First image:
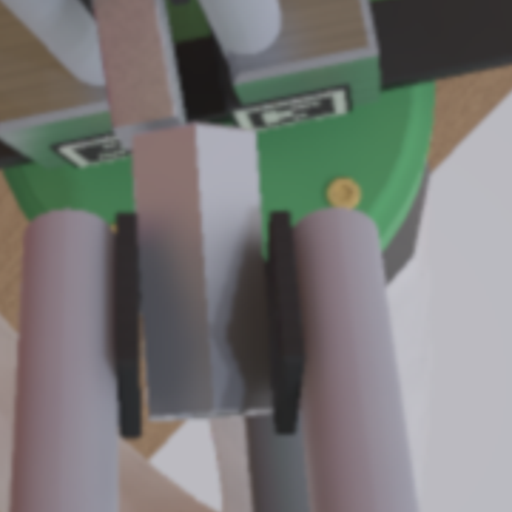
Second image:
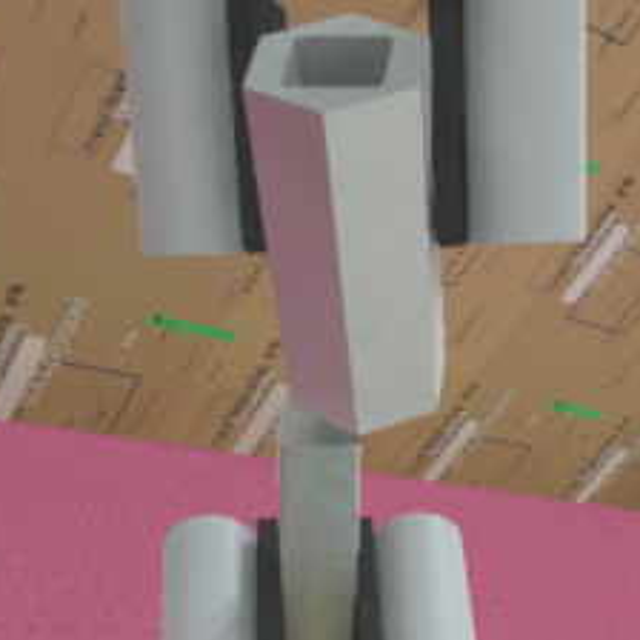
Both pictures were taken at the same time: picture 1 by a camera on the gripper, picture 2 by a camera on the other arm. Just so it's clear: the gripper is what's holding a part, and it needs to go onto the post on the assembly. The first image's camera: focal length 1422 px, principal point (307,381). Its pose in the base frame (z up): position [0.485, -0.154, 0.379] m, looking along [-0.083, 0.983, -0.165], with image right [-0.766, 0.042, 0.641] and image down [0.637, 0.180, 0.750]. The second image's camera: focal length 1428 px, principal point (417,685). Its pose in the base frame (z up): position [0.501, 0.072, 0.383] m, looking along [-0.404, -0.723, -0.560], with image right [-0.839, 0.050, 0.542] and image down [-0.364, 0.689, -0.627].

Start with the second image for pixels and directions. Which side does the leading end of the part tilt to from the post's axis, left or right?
right
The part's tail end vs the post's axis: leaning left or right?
left
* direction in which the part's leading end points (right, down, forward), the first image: [-0.07, -1.00, 0.07]
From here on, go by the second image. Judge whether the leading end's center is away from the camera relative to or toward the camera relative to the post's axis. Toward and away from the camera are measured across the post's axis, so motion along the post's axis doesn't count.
away
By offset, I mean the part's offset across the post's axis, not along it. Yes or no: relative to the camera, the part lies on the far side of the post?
Yes
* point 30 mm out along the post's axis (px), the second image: (322,27)
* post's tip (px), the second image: (319,422)
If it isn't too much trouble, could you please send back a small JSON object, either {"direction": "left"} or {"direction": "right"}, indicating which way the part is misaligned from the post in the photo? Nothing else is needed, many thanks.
{"direction": "right"}
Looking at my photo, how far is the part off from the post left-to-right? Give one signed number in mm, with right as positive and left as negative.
+3.9 mm
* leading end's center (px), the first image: (192,139)
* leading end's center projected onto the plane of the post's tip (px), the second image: (368,408)
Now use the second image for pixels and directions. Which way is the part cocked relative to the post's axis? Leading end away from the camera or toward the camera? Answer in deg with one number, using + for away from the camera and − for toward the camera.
6.7
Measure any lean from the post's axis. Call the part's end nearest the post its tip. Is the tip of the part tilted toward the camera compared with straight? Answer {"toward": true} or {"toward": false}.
{"toward": false}
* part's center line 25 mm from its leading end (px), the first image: (209,401)
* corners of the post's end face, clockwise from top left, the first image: (111,128), (177,115), (188,138), (126,150)
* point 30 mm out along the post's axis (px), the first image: (201,435)
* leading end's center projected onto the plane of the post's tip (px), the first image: (188,117)
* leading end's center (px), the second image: (369,384)
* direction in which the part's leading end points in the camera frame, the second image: [0.05, 0.64, 0.77]
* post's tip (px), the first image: (151,133)
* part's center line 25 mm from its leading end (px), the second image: (339,80)
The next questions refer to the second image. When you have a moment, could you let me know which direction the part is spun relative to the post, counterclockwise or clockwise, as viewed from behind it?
Clockwise
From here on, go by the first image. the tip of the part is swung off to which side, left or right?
right
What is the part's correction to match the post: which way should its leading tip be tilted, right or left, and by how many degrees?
Left, 5.9 degrees
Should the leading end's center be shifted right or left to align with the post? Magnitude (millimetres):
left, 3.8 mm
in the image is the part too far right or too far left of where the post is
too far right
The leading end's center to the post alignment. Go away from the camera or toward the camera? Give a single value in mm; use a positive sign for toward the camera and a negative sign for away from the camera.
-2.4
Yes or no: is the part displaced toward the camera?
Yes
